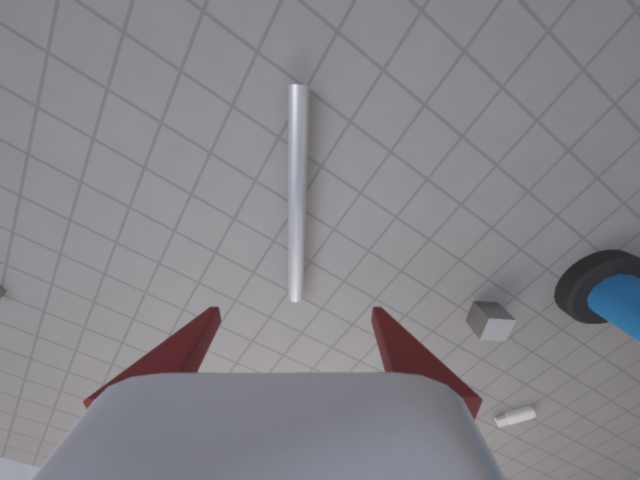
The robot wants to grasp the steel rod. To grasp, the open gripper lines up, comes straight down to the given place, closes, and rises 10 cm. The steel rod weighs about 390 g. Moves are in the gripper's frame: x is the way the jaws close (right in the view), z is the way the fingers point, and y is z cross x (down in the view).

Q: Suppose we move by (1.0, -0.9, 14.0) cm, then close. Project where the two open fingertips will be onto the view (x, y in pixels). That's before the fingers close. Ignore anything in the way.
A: (277, 212) and (355, 212)

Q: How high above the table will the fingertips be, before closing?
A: 0.5 cm

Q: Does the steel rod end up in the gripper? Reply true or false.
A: true

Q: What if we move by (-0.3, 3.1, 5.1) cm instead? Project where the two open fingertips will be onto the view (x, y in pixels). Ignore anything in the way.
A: (245, 301) and (350, 301)

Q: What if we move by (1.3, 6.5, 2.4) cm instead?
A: (265, 365) and (375, 365)
